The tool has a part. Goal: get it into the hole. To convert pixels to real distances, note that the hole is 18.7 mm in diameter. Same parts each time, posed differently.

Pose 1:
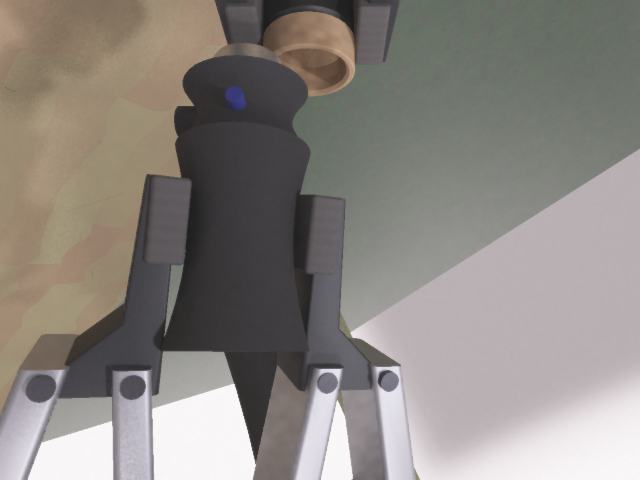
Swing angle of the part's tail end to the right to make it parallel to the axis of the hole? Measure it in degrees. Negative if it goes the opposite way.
0

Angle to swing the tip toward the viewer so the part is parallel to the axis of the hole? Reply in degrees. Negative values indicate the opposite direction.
0

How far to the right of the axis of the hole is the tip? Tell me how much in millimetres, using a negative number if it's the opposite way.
-14.7

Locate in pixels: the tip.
(247, 63)

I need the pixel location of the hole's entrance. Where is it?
(308, 73)

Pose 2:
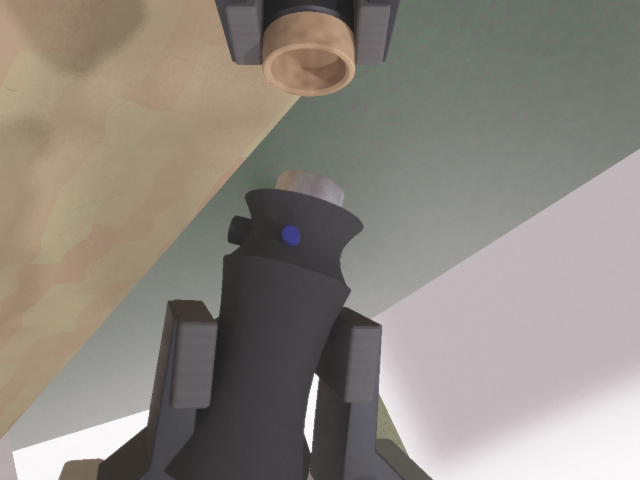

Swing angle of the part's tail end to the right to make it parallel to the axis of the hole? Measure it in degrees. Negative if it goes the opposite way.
14

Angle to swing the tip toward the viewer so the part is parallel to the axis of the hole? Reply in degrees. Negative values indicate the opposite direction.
1

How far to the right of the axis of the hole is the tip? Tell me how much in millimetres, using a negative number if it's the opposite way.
0.9

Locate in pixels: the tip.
(311, 185)

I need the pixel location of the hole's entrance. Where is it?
(308, 73)

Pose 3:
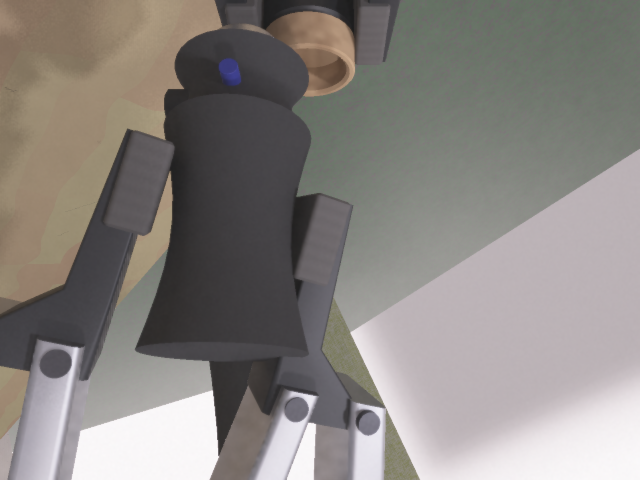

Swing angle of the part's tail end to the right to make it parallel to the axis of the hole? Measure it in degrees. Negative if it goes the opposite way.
1

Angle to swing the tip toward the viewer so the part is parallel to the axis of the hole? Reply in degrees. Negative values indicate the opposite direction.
6

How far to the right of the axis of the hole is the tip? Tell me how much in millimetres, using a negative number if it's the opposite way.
-15.0

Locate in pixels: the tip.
(244, 49)

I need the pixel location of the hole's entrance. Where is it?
(308, 73)

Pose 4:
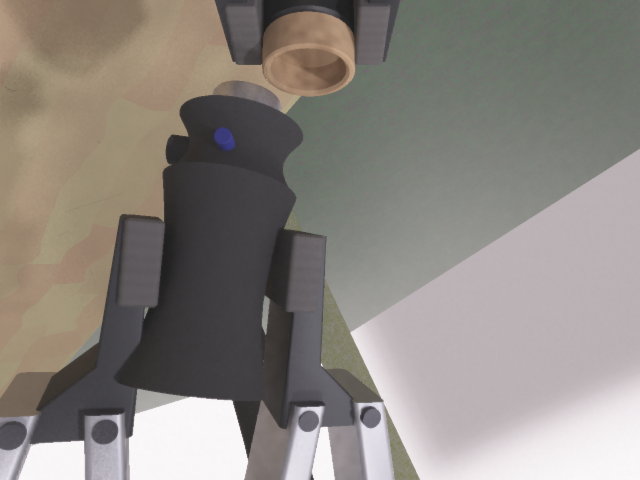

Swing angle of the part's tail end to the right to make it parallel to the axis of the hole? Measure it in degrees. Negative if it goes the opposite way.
8

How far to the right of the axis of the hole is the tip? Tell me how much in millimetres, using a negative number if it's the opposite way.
-14.5

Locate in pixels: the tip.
(247, 99)

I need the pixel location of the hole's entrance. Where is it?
(308, 73)

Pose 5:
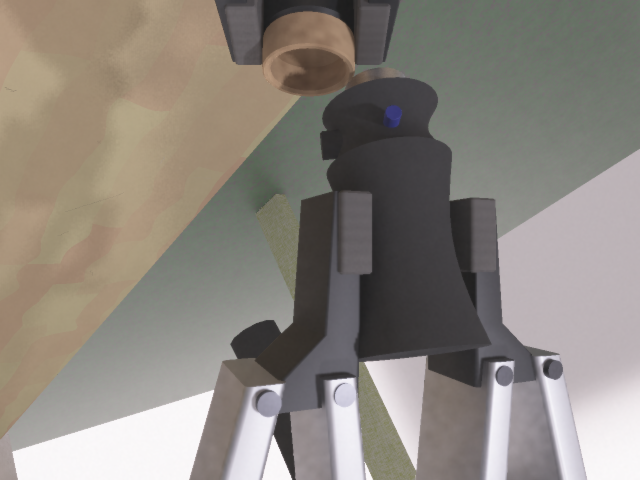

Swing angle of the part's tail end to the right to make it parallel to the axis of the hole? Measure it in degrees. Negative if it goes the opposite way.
-6

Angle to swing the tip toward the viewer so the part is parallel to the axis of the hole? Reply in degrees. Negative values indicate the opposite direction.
3

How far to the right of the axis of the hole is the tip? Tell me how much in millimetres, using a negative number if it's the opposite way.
16.6

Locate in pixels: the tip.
(375, 86)

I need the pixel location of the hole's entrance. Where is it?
(308, 73)

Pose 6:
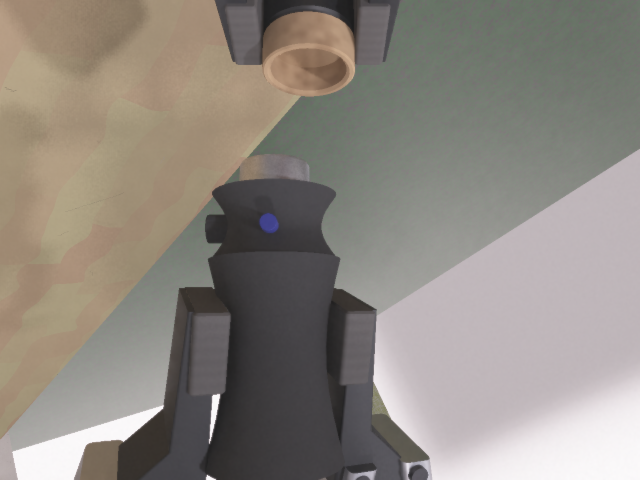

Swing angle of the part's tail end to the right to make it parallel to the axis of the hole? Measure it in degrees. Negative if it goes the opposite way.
-1

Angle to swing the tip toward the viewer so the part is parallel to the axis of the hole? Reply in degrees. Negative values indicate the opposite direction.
-4

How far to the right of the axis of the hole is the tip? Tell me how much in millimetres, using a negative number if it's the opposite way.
-7.8

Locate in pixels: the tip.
(274, 164)

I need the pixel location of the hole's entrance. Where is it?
(308, 73)

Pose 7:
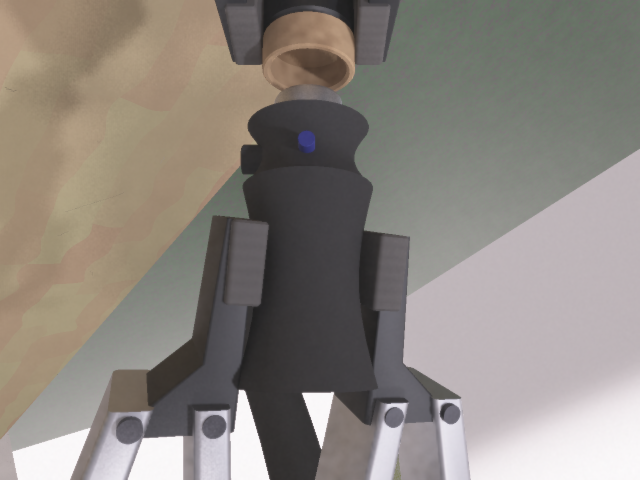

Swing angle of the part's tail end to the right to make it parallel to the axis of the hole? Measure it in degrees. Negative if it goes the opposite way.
0

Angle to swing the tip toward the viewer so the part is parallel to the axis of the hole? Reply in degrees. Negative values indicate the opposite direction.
0

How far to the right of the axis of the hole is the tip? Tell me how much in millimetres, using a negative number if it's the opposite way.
0.0

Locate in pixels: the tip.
(308, 101)

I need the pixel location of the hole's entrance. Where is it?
(308, 73)

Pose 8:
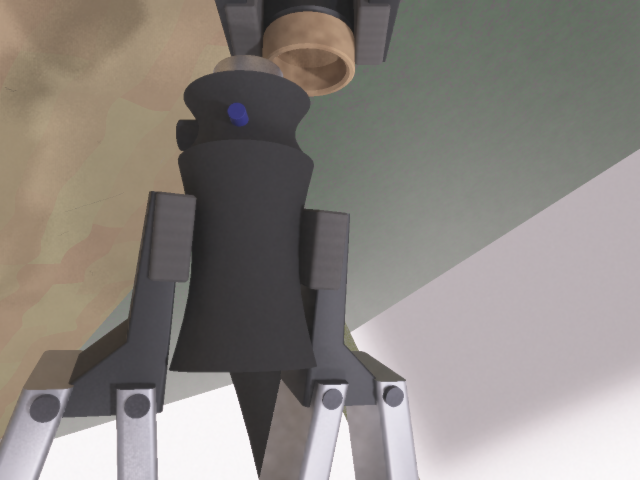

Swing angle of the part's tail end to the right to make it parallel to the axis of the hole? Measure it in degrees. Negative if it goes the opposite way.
-1

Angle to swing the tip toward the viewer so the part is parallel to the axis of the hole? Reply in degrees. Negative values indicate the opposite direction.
-2

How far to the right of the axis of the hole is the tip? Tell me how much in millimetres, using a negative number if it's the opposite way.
-14.4

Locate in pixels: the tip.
(248, 73)

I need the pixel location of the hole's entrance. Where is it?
(308, 73)
